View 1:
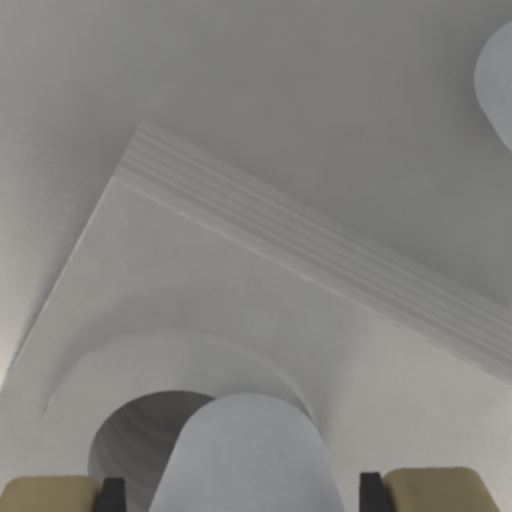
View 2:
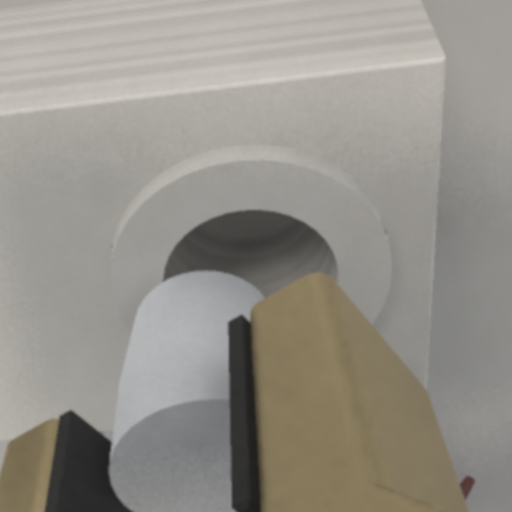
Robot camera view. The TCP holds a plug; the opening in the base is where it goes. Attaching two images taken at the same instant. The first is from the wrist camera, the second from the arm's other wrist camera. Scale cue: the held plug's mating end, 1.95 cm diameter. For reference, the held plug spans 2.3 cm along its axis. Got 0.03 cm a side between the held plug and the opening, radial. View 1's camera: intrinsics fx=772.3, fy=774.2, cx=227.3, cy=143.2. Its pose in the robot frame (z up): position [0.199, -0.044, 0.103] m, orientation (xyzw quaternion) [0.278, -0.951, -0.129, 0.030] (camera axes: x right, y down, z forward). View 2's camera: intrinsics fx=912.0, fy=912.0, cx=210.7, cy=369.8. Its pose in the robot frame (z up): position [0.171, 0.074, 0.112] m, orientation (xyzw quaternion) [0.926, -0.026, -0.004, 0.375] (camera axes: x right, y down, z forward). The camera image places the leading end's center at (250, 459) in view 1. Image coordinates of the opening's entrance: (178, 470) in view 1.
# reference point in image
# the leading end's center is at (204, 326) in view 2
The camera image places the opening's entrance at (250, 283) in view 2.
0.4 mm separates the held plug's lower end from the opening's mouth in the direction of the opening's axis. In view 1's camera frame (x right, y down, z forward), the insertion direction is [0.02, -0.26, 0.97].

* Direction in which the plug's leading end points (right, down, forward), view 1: [0.05, -0.26, 0.96]
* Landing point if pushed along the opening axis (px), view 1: (250, 456)
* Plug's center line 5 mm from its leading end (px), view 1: (249, 490)
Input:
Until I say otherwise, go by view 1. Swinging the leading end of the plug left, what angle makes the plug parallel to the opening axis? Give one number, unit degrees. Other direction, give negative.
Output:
2
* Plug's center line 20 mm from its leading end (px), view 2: (210, 451)
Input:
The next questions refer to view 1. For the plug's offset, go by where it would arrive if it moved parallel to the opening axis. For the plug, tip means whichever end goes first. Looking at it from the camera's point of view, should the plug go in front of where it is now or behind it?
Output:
behind
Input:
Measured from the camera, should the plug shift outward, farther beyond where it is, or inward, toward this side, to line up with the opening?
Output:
Outward
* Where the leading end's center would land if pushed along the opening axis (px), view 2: (203, 323)
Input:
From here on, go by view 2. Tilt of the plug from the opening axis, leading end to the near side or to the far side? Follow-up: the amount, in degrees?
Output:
Far side, 1 degree
